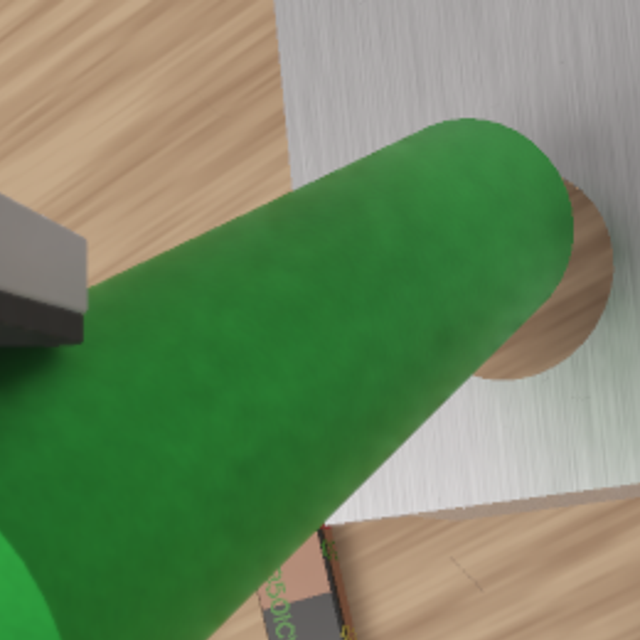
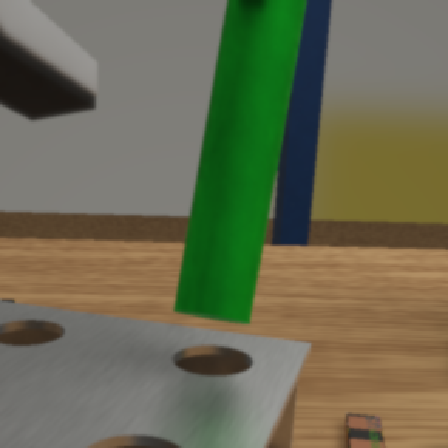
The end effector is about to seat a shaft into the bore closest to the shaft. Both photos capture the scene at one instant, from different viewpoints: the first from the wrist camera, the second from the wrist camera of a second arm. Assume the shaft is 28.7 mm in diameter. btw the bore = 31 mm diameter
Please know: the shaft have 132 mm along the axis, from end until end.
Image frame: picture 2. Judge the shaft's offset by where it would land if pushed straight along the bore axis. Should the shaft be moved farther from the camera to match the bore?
Yes
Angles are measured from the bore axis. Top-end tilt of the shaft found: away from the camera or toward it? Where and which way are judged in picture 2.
The top end is tilted 22° away from the camera.
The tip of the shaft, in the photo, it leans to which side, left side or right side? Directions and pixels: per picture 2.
left
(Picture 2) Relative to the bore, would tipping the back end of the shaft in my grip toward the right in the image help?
No
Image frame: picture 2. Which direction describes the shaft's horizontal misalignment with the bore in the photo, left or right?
Left
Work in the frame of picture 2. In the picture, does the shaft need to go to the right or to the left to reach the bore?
It needs to go to the right.
